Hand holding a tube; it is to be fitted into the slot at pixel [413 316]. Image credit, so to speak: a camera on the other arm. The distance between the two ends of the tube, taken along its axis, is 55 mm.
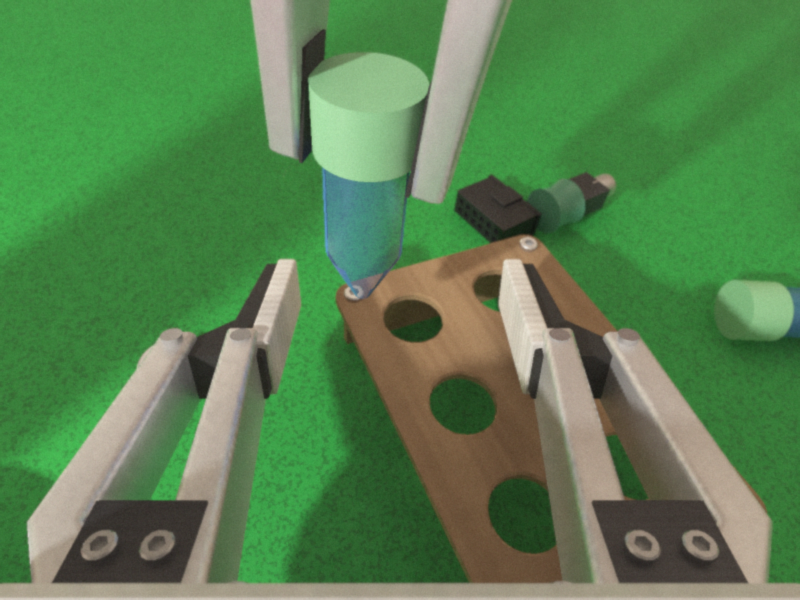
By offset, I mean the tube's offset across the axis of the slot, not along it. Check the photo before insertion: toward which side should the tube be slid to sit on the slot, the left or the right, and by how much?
The right, 14.3 mm

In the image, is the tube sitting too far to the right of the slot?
No

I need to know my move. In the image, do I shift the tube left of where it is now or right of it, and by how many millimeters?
Right of it, 14.3 mm

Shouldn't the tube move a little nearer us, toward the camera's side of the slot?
No

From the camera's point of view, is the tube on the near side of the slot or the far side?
The near side.
